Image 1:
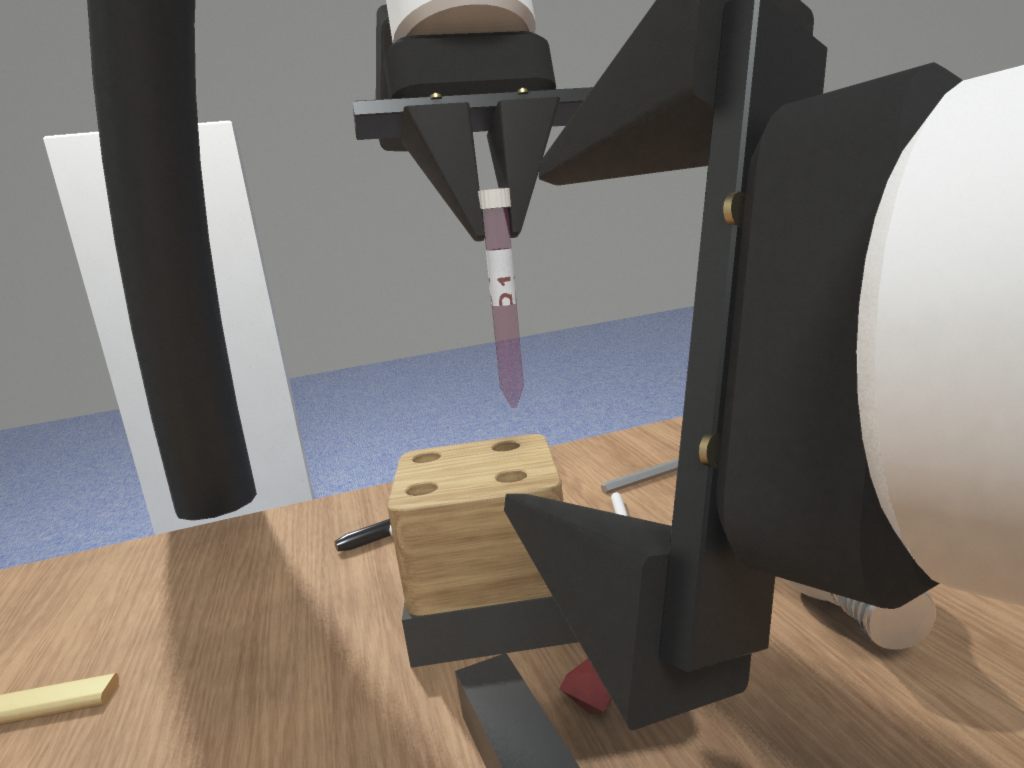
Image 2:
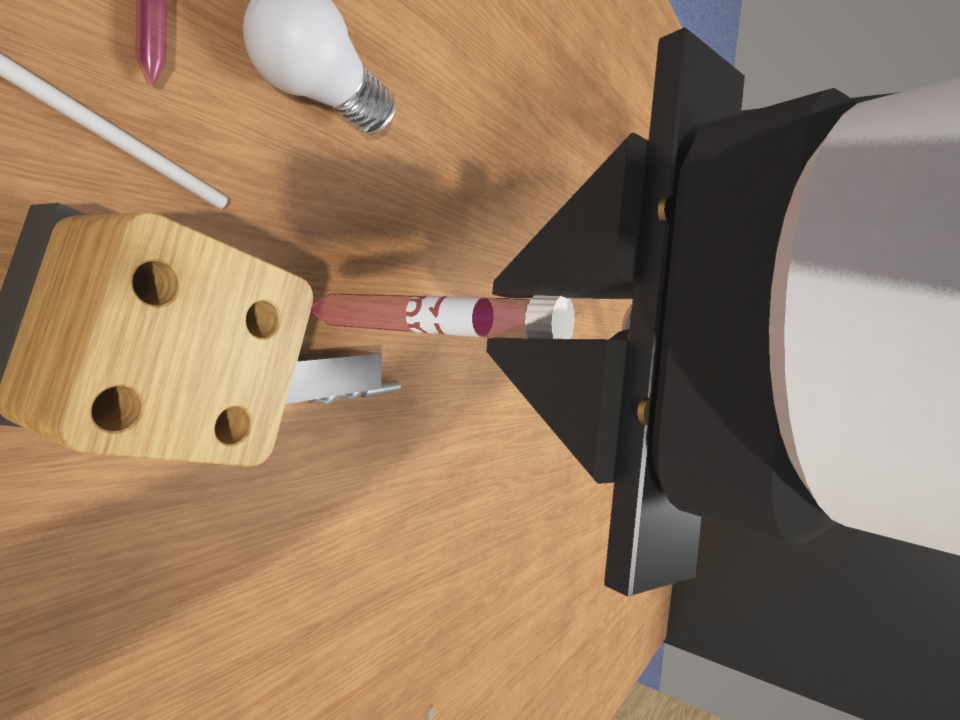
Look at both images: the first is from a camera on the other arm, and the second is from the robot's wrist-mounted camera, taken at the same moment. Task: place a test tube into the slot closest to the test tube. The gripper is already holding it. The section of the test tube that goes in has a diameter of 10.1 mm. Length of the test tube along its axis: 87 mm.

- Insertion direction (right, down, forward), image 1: [0.12, 0.96, 0.25]
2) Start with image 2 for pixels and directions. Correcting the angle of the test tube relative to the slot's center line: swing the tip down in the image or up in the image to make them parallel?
Up
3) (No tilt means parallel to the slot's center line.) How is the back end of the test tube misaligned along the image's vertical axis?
Tilted up
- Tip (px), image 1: (513, 407)
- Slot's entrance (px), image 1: (511, 475)
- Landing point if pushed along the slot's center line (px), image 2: (258, 303)
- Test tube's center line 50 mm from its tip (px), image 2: (437, 314)
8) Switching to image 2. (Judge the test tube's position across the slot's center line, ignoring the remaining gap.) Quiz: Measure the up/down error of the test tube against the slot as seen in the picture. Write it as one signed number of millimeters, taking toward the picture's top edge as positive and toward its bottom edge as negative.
+6 mm
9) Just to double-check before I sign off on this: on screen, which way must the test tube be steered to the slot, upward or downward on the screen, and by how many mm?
Downward, 6 mm
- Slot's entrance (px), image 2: (263, 319)
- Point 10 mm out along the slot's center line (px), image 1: (508, 453)
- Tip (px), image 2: (313, 308)
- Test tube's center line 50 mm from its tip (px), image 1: (502, 287)
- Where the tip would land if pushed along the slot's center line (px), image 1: (522, 470)
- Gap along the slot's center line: 29 mm
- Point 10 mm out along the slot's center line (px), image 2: (281, 321)
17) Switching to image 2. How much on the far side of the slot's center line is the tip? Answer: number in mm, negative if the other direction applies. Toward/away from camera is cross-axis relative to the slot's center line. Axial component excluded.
-3
